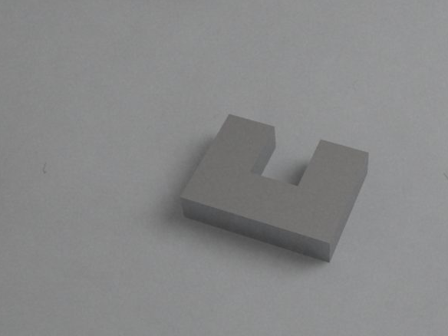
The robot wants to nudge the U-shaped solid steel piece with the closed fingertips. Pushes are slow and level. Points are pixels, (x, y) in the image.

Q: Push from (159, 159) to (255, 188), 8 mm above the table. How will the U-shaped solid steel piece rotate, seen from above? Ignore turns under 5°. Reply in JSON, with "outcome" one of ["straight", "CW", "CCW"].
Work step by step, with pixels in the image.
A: In the image, it goes mostly right.
The center of mass is at (274, 189).
The push's line passes through the center of mass.
Pushing right, through the center of mass, slides it with almost no turn.
Answer: {"outcome": "straight"}
